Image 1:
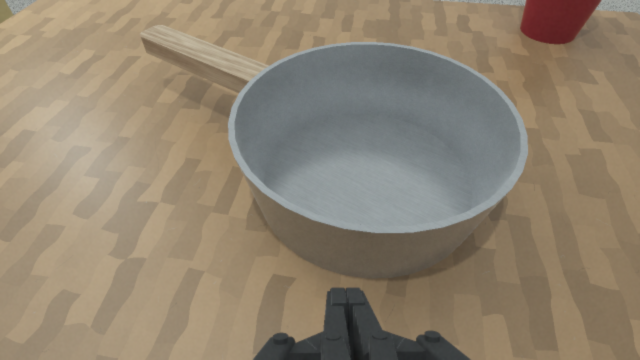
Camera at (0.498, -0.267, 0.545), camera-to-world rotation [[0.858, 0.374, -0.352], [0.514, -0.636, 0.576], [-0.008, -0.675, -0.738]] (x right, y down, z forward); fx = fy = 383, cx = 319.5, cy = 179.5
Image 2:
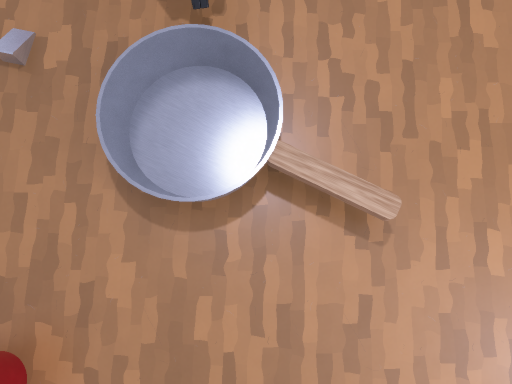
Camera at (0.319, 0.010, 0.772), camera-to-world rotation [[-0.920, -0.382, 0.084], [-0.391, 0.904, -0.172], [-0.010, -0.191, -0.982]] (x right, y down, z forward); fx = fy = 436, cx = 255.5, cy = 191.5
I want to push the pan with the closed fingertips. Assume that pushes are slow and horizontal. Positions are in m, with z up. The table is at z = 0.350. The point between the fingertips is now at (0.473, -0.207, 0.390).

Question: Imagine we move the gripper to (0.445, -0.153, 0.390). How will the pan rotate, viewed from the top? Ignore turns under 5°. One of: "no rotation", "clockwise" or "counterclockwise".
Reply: no rotation
